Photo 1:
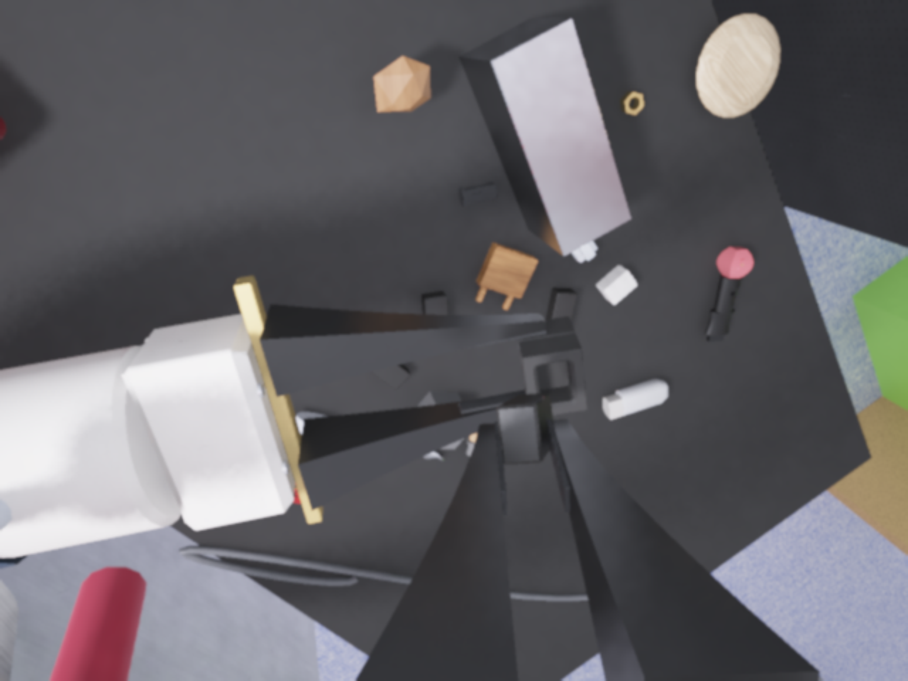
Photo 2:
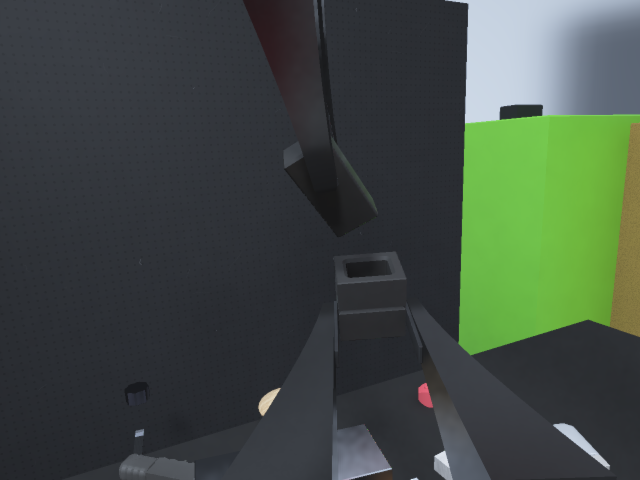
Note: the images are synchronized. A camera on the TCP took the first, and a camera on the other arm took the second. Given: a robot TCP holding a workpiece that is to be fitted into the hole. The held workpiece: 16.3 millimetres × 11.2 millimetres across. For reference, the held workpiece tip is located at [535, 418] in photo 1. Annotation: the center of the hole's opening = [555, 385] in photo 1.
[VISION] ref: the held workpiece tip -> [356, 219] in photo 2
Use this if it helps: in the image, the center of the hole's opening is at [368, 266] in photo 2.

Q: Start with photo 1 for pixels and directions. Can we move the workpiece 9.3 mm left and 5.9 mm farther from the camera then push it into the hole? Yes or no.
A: No. That move goes the wrong way. Tilt the workpiece's back end 8 deg right and 30 deg farther from the camera, pivoting on its leading end. Move the workpiece 9.3 mm right and 5.9 mm farther from the camera. Then push it straight in.
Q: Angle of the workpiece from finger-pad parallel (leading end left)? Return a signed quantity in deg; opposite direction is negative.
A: -13
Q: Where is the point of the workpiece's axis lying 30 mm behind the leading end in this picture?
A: [521, 432]
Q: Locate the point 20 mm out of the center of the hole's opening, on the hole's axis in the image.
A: [564, 416]
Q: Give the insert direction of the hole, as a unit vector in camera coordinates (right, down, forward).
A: [0.00, -0.46, 0.89]
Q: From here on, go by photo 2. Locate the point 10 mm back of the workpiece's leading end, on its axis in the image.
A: [342, 199]
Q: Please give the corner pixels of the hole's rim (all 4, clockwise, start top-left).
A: [345, 260], [387, 257], [392, 272], [347, 276]
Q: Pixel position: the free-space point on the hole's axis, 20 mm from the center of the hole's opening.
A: [367, 221]
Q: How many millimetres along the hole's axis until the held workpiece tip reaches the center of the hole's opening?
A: 25.8 mm
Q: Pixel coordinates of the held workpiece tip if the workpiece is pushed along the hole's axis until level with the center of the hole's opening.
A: [358, 280]
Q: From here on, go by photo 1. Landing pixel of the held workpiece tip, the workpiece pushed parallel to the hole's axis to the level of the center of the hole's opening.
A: [527, 377]
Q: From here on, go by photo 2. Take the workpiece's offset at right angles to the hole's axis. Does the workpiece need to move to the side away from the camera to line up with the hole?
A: Yes
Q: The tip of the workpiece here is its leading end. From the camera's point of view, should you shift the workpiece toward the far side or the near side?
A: The far side
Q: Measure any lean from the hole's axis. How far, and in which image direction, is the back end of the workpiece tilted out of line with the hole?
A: 27° to the left
